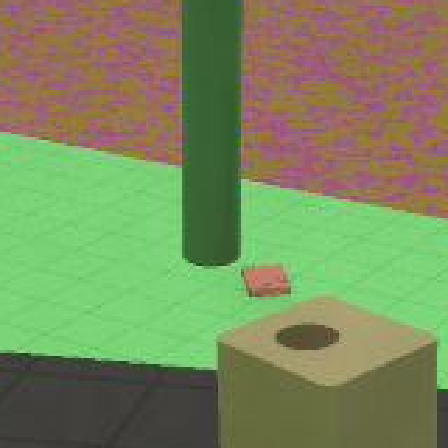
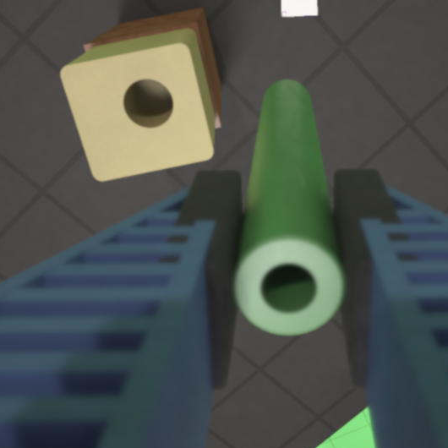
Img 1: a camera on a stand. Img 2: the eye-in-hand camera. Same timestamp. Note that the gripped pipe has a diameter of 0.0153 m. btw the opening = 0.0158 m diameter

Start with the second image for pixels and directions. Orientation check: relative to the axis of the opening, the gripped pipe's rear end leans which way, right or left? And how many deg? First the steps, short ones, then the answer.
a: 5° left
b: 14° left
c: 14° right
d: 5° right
Tip at (287, 104)
50 mm back along its center line: (287, 146)
If it were straight, that would be at (306, 147)
The difference has a component of 18.5 px left
At about 4.12 px/mm, that's 18.5 / 4.12 = 4.5 mm
Its rear end leans asin(4.5 / 50) = 5° that way, so its tip points right
Final answer: a
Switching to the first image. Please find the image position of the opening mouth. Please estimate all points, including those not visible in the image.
(307, 336)
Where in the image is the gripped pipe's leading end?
(211, 254)
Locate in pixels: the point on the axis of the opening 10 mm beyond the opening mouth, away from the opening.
(306, 298)
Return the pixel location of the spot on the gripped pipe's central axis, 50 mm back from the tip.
(211, 74)
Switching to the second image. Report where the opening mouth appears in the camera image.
(148, 103)
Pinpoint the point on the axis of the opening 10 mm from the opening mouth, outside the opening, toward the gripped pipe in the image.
(144, 110)
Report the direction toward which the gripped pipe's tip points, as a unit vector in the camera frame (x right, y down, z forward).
[-0.01, -0.38, 0.92]
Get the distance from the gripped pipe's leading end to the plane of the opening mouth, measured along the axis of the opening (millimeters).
7.9 mm
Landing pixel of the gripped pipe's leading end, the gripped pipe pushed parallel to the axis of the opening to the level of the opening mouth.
(284, 99)
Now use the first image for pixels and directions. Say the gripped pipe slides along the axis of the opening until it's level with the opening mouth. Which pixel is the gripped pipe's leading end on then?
(212, 282)
